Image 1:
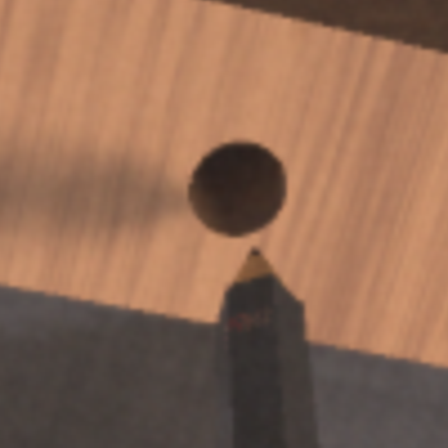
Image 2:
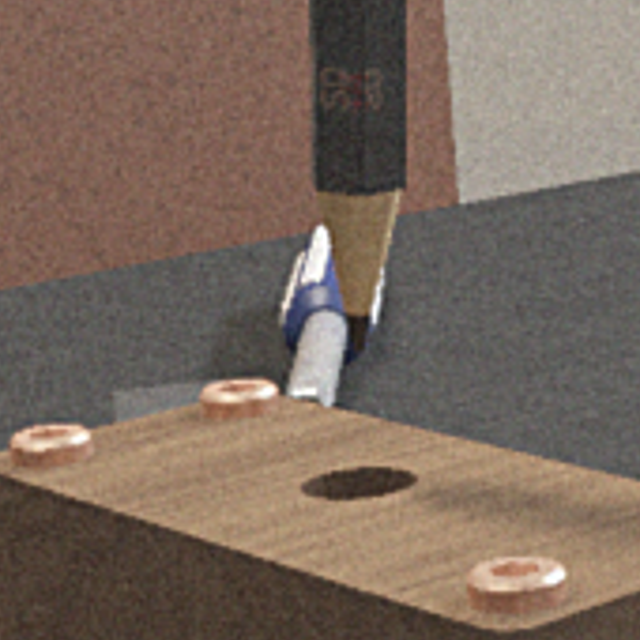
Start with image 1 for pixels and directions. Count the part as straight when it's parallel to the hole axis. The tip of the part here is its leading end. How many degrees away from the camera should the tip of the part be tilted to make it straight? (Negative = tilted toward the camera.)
-4°
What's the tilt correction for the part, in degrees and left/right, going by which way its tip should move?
6° left
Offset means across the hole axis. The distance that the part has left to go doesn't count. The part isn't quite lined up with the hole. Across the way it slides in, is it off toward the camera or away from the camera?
away
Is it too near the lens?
No
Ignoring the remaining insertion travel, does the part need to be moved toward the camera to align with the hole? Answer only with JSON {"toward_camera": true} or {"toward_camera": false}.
{"toward_camera": true}
